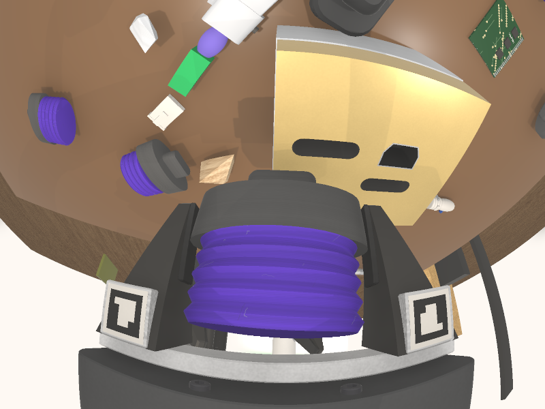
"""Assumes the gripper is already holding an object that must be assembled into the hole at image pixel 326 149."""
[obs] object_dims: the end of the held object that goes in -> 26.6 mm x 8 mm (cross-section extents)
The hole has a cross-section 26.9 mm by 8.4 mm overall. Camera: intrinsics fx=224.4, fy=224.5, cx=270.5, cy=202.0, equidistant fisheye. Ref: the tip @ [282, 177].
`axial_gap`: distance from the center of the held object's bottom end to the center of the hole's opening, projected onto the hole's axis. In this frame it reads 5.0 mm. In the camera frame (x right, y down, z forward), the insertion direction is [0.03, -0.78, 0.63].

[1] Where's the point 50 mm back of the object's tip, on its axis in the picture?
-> [274, 307]
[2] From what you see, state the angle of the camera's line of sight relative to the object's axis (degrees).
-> 45°
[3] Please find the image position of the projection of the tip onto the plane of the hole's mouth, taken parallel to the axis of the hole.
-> [282, 168]
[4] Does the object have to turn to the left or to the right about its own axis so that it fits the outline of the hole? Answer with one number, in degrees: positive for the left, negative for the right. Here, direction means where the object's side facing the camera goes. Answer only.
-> -2
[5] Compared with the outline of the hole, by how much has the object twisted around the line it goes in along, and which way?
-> Anticlockwise, 2°.
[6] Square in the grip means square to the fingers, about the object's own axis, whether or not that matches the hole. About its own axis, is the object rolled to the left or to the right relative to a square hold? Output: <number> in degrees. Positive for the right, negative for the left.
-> 0
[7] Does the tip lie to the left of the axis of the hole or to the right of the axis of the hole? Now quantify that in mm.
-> Left, 18 mm
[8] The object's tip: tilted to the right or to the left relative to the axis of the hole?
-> Right
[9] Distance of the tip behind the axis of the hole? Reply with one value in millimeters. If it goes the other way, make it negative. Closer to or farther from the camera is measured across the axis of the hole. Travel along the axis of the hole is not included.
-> 8
